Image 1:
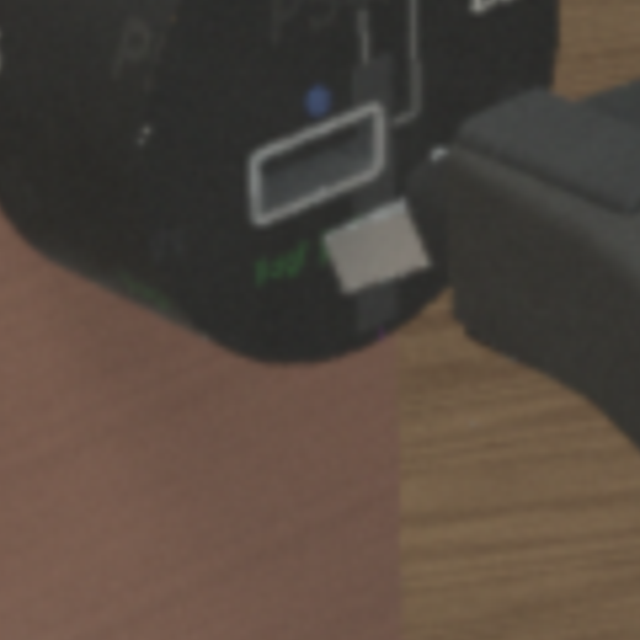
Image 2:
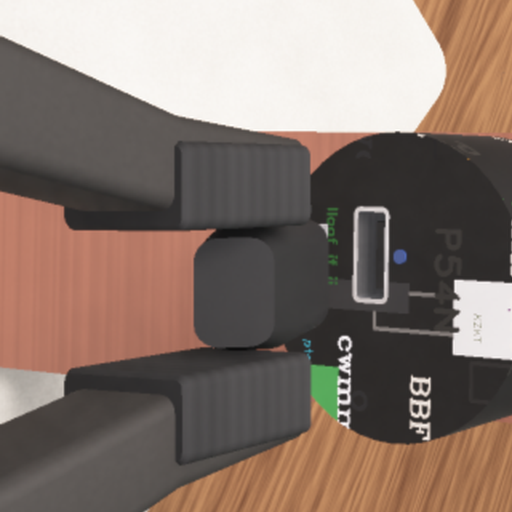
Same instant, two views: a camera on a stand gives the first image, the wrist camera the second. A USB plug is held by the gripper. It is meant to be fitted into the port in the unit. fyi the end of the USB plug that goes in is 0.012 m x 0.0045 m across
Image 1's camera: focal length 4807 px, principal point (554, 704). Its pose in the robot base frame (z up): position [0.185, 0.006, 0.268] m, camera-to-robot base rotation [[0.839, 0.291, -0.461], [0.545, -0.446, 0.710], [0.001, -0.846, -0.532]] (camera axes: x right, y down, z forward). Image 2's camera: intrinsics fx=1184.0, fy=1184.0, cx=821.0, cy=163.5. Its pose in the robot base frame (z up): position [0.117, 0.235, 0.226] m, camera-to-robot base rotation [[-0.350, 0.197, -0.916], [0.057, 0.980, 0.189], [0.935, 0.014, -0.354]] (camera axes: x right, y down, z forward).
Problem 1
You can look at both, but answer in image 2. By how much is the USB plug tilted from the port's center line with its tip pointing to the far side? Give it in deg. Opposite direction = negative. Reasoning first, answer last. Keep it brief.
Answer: If it were straight, the USB plug would be seen about 44° from end-on
It's seen about 14° from end-on
Its tail end leans 44 - 14 = 30° to the near side, so its tip points to the far side
Answer: 30

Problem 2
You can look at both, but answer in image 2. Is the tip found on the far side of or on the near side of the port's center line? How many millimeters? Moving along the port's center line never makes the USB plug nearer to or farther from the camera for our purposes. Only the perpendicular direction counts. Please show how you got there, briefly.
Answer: Image 2: tip at (311, 267), port at (371, 255)
Image 1: tip at (389, 238), port at (317, 163)
Let g be the gap along the axis, d the offset away from image 2's camera, and s the offset downward in image 2
s ≈ 1.0 mm
In image 2 it looks 7.8 mm out along the axis: 0.66 g + 0.75 d = 7.8
In image 1 it looks 2.9 mm across the axis (down is positive): 0.74 d - 0.67 s = 2.9
Solving: g = 6.3 mm, d = 4.8 mm
Answer: Far side, 4.8 mm

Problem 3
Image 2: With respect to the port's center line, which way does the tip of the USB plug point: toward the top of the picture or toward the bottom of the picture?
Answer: Up
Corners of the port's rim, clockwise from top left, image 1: (256, 159), (376, 110), (377, 167), (258, 218)
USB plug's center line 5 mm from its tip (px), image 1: (427, 225)
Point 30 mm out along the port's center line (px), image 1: (597, 291)
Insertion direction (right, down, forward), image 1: [-0.71, -0.38, 0.60]
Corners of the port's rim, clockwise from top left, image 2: (358, 211), (385, 211), (384, 299), (356, 297)
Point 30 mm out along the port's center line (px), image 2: (191, 270)
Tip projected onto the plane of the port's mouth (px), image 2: (345, 264)
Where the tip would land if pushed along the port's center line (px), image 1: (333, 212)

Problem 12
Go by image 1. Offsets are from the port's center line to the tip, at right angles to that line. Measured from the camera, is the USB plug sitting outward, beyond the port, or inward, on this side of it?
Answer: Outward
